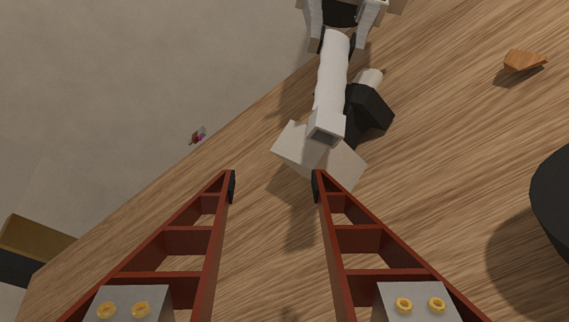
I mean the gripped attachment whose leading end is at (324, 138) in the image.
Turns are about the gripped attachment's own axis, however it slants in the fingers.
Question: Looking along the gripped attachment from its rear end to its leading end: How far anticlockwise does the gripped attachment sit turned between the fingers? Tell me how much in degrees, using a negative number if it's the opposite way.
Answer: +13
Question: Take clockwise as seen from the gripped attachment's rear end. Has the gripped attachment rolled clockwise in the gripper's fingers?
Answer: No
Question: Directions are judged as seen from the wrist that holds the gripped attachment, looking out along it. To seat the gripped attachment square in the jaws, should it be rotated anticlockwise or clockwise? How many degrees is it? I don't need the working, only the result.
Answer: Clockwise, 13°
